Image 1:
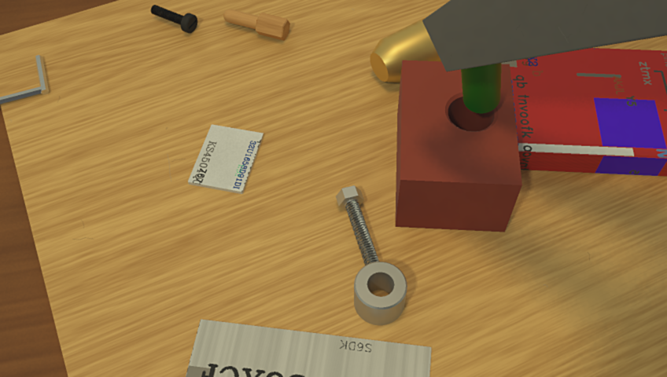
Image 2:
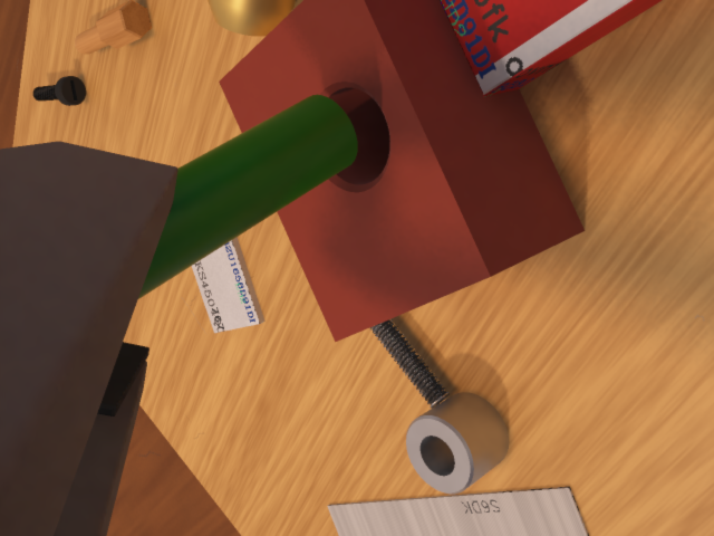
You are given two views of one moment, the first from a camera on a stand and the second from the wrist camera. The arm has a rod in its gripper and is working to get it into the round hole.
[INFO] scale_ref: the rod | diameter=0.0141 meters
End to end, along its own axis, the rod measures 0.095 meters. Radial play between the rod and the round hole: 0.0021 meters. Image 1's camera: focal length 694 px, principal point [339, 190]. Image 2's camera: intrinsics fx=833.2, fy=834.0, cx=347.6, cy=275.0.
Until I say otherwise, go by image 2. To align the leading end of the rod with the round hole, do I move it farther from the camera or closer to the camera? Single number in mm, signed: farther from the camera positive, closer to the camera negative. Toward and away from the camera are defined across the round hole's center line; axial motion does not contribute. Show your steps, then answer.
Image 2: tip at [328, 132], round hole at [348, 138]
Image 1: tip at [481, 97], round hole at [471, 111]
Let g be the gap along the axis, d the offset away from image 2's camera, and s the offset downward in image 2
s ≈ -1.8 mm
In image 2 it looks 3.3 mm out along the axis: 0.69 g + 0.72 d + 0.01 s = 3.3
In image 1 it looks 2.5 mm across the axis (right is positive): -1.0 d - 0.08 s = 2.5
Solving: g = 7.3 mm, d = -2.4 mm
Answer: 2.4

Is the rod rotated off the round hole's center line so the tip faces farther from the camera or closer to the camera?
Closer
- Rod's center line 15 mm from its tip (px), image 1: [481, 76]
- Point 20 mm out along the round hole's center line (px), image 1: [479, 75]
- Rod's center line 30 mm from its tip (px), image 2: [198, 208]
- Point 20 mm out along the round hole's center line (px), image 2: [269, 156]
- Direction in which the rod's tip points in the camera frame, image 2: [0.68, -0.50, 0.54]
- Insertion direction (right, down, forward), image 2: [0.68, -0.27, 0.69]
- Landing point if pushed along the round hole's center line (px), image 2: [355, 126]
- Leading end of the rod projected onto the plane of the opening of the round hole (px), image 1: [478, 109]
